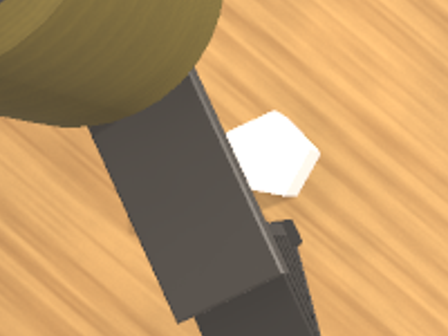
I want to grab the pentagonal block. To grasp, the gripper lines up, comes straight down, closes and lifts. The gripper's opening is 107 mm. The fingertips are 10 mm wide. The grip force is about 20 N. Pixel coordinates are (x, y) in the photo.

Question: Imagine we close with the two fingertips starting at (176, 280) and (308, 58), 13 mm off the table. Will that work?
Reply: Yes.
